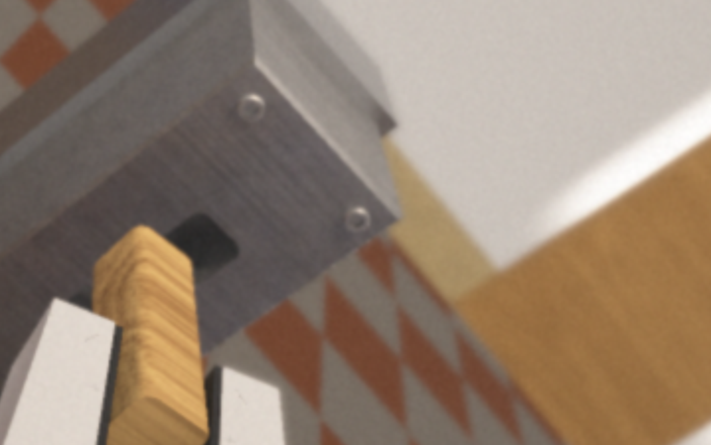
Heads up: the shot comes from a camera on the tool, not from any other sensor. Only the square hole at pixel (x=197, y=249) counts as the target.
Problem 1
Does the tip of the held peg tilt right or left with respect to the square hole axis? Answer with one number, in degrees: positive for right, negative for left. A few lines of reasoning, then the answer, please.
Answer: Tip at x=142, y=267
30 mm back along its center line: x=148, y=425
If it were straight, that would be at x=130, y=428
The difference has a component of 18.2 px right
At about 9.36 px/mm, that's 18.2 / 9.36 = 1.9 mm
Its back end leans asin(1.9 / 30) = 4° that way, so its tip points left
Answer: -4

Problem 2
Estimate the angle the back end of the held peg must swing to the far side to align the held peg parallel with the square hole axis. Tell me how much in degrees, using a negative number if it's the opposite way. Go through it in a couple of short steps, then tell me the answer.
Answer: If it were straight, the held peg would be seen about 35° from end-on
It's seen about 34° from end-on
Its back end leans 35 - 34 = 1° to the near side, so its tip points to the far side
Answer: +1

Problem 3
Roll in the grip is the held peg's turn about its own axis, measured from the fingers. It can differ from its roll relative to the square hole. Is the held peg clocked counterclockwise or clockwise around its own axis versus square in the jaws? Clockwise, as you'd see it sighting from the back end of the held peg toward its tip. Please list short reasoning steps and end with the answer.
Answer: Across its tip, its midline runs from x=116, y=291 to x=169, y=243
Square in the fingers, that would run from x=125, y=296 to x=159, y=238
So it's rolled about 17° clockwise
Answer: clockwise

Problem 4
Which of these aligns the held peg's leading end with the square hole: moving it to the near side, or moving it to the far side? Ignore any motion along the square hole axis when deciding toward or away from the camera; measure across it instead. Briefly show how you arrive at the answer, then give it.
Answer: Tip at x=142, y=267, square hole at x=197, y=249
Gap along the axis ≈ 26.4 mm
Pushed straight in, it lands at x=150, y=166
Its miss has a component of 81.0 px to the near side
Scale that way ≈ 5.55 px/mm
Offset = 81.0 / 5.55 = 14.6 mm
Answer: far side

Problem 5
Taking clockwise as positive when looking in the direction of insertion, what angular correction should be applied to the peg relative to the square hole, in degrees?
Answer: 5°

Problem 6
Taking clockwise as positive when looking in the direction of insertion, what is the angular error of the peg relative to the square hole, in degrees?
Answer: -5°

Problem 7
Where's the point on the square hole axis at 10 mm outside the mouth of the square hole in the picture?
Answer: x=197, y=286

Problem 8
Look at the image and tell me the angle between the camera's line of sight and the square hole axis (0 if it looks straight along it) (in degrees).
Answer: 34°

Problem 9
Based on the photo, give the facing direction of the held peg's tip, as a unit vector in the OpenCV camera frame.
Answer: [-0.11, -0.45, 0.88]

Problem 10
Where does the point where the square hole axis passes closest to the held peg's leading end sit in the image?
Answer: x=197, y=357
